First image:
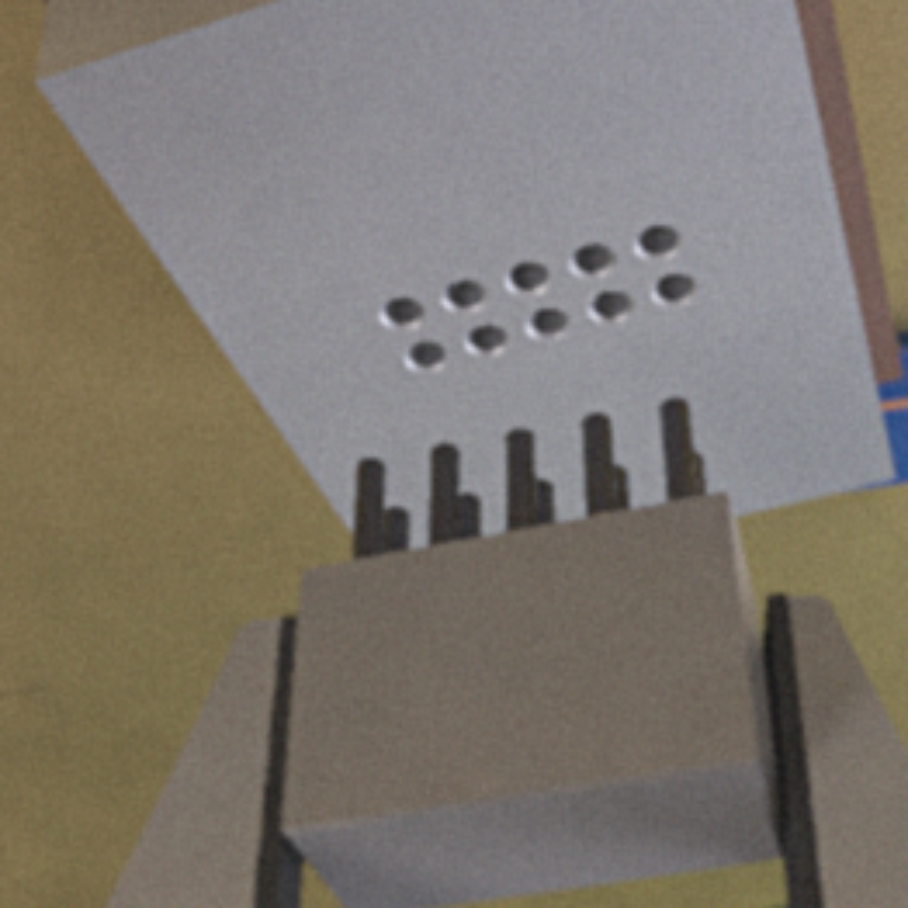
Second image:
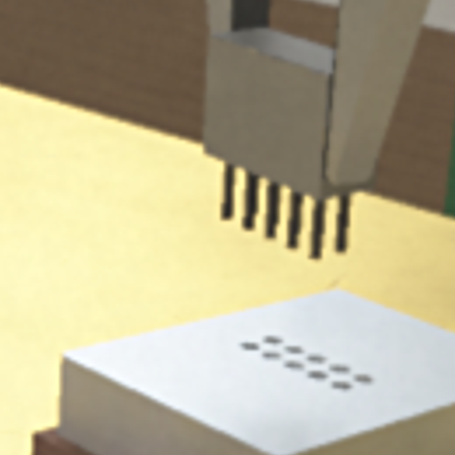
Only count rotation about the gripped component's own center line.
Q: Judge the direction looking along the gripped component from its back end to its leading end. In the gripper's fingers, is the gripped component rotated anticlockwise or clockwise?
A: anticlockwise

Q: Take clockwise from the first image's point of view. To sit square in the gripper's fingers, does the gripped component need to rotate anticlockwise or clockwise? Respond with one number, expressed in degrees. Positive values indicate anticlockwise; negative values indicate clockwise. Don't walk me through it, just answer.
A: -11

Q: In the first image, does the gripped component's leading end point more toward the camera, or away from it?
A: away

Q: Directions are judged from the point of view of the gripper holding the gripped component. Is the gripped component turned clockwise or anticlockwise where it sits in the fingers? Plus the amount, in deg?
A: anticlockwise, 11°

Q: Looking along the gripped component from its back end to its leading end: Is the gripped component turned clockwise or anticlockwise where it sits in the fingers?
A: anticlockwise
